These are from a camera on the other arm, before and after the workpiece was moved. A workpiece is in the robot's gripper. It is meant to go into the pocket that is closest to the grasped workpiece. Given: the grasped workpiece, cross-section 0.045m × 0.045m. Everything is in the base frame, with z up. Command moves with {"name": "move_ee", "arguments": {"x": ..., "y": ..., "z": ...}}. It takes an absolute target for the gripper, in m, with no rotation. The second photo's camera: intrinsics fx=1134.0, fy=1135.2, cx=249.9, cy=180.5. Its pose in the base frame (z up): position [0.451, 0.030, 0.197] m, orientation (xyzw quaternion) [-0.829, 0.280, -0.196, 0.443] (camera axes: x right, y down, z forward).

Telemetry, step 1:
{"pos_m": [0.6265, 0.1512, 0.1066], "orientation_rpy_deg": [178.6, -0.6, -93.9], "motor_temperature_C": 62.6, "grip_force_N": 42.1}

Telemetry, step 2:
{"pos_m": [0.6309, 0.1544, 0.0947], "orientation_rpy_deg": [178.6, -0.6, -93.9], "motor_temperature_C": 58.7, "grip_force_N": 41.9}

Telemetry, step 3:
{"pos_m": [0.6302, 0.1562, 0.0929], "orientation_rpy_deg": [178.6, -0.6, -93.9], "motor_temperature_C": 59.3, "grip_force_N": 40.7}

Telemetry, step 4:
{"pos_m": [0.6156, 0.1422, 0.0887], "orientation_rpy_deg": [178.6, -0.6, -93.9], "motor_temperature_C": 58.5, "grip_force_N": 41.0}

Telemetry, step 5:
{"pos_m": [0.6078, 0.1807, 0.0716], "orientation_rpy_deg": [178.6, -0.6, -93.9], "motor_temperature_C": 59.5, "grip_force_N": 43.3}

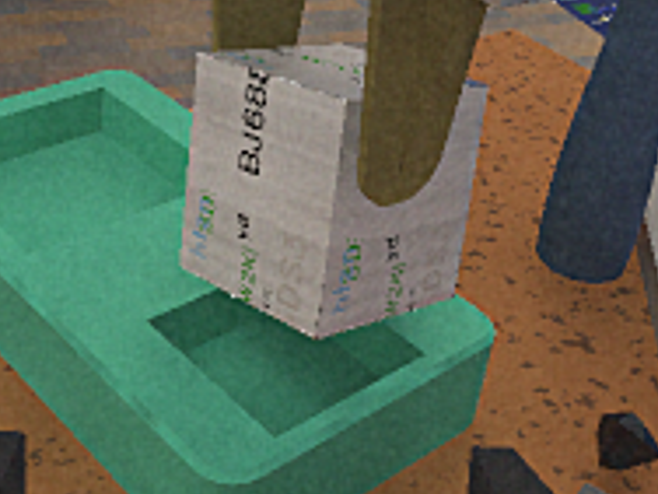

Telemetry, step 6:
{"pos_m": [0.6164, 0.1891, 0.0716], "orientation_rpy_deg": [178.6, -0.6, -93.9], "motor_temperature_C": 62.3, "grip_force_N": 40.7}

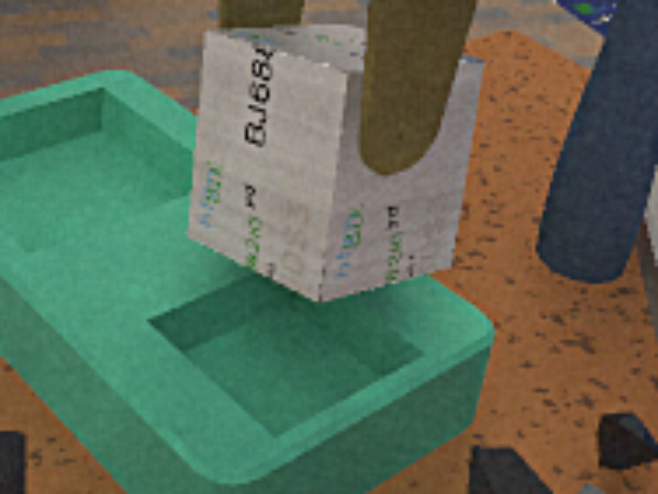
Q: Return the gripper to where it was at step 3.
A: {"name": "move_ee", "arguments": {"x": 0.6302, "y": 0.1562, "z": 0.0929}}

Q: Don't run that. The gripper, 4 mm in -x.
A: {"name": "move_ee", "arguments": {"x": 0.6124, "y": 0.1891, "z": 0.0716}}
